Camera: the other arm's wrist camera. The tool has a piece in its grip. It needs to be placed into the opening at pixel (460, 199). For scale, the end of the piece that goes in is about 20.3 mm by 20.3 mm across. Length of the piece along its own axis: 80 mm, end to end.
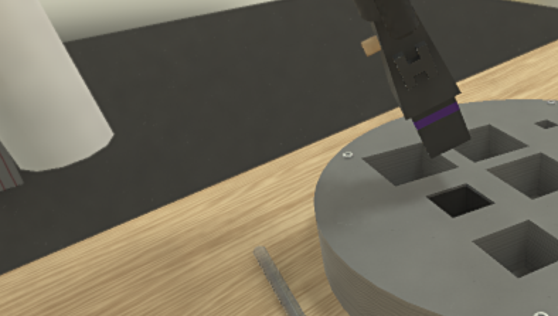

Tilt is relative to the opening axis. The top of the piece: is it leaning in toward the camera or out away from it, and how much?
In toward the camera, 12 degrees

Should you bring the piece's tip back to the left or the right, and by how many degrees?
The left, 19°

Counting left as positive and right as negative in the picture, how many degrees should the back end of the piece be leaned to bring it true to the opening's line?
-19°

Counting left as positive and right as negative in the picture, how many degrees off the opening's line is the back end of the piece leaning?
19°

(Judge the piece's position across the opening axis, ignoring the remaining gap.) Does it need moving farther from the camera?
No.

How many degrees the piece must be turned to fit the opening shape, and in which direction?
18° counterclockwise

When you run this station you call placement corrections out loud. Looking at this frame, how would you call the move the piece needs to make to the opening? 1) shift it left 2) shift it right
2

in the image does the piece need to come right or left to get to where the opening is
right

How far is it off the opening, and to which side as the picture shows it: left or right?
7 mm to the left
